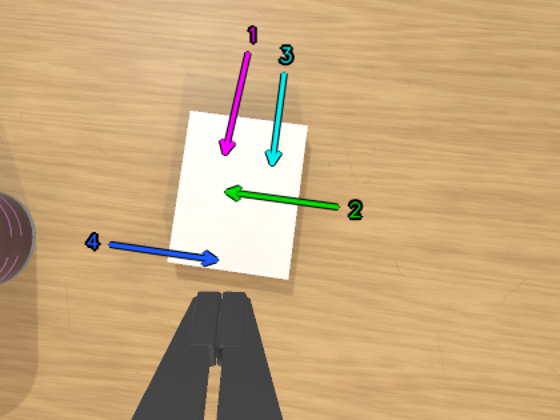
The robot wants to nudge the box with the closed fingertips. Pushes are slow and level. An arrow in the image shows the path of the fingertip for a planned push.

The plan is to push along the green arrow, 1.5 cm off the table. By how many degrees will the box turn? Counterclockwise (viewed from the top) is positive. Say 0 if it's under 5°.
0
